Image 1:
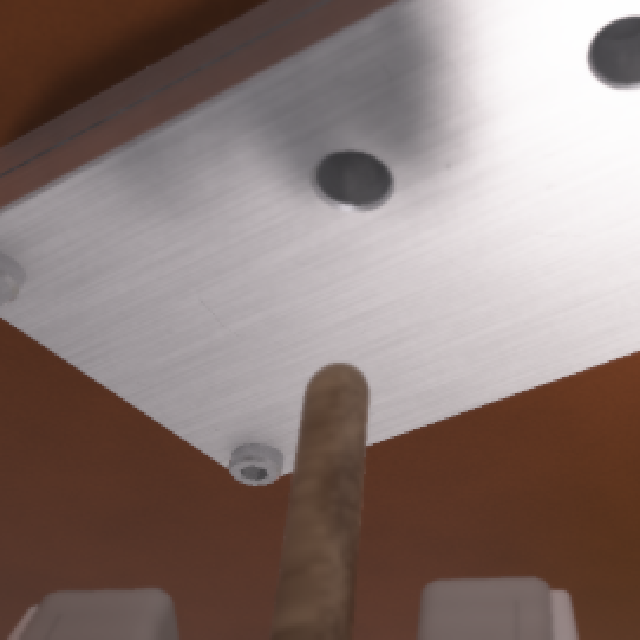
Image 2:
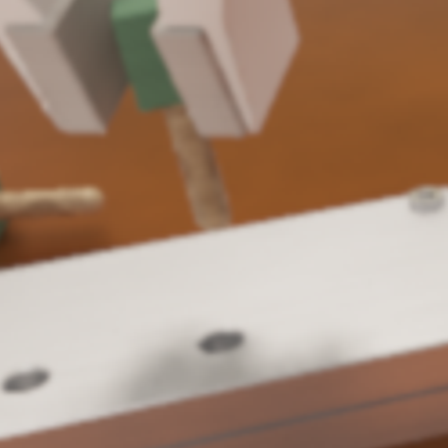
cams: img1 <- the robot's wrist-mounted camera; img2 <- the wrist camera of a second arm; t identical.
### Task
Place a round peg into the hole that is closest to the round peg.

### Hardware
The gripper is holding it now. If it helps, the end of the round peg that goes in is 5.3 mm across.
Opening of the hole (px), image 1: (352, 182)
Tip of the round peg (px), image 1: (340, 368)
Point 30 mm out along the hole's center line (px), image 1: (279, 507)
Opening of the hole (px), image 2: (221, 340)
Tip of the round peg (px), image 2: (218, 231)
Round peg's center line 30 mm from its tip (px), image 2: (163, 40)
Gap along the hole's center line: 15.1 mm
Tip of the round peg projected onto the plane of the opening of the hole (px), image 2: (238, 316)
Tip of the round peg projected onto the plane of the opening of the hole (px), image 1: (365, 235)
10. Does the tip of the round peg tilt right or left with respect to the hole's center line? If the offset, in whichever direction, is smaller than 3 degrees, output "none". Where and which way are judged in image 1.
Left
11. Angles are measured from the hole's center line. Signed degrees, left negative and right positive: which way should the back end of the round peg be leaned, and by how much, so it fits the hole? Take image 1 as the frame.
-4°
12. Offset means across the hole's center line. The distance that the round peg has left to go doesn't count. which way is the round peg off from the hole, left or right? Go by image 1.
right
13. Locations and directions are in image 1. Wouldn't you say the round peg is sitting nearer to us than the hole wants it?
No
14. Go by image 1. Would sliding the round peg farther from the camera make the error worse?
Yes
